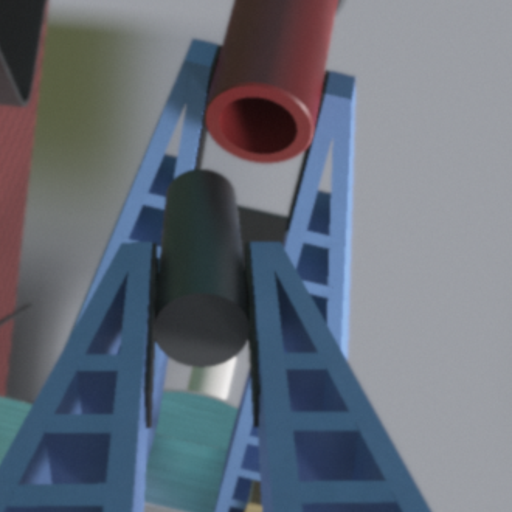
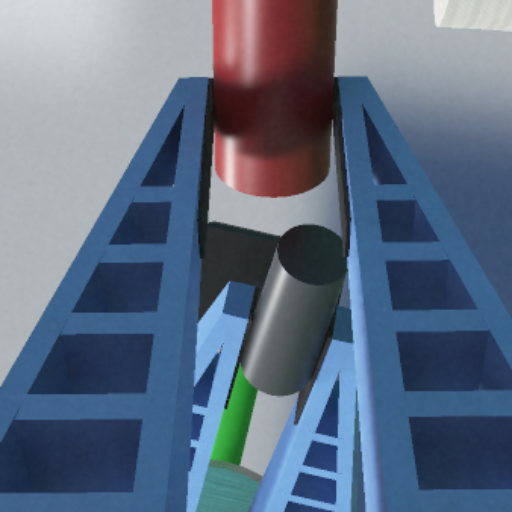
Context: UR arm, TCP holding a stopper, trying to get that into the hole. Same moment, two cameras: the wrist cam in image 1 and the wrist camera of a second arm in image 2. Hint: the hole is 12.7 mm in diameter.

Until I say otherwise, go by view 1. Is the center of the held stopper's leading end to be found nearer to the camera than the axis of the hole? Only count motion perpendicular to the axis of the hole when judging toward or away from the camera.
No

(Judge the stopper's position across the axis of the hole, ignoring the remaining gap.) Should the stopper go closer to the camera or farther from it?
Closer

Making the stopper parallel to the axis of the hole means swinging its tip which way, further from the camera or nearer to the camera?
Nearer

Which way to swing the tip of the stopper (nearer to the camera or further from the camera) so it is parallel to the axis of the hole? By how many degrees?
19° nearer

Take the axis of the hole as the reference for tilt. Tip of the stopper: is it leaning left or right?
Left.

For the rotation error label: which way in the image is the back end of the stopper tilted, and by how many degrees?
Right, 8°

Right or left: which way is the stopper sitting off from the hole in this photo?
left

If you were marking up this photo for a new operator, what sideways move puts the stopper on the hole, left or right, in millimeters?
Right, 6.2 mm
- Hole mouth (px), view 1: (258, 126)
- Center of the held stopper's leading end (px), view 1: (200, 199)
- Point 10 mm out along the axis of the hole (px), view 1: (248, 172)
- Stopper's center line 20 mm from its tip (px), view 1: (201, 272)
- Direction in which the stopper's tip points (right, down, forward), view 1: [-0.03, -0.63, 0.78]
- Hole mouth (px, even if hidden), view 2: (272, 167)
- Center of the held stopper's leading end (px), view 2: (313, 254)
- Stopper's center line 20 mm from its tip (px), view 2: (290, 322)
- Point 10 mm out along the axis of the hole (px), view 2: (271, 220)
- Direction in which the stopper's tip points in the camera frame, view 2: [0.17, -0.66, -0.73]
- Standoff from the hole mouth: 10.4 mm
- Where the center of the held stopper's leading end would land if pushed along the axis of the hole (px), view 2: (316, 197)
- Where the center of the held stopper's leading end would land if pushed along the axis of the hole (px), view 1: (212, 152)

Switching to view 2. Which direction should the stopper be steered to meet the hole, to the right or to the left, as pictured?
It should be steered to the left.

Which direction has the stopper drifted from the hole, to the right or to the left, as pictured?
It has drifted to the right.
